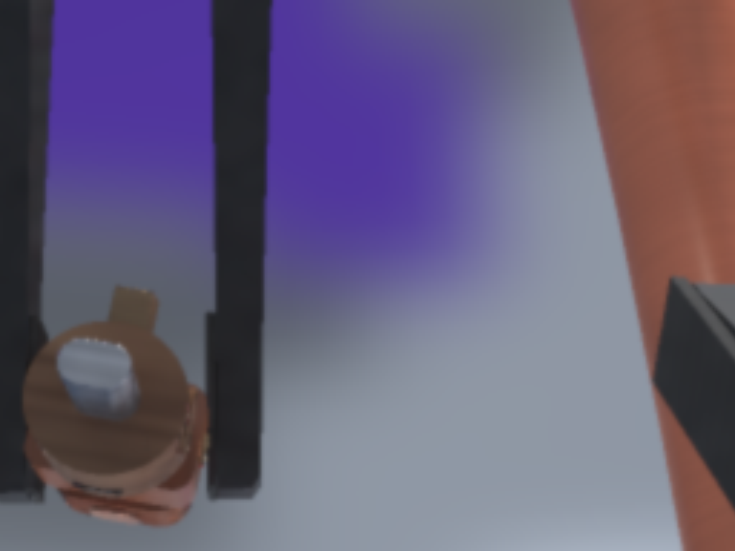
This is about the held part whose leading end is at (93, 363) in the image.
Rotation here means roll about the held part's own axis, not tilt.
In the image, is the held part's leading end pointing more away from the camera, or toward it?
toward

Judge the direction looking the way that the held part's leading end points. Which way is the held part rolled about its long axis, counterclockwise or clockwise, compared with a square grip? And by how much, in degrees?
counterclockwise, 11°

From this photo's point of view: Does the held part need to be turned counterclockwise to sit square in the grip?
yes
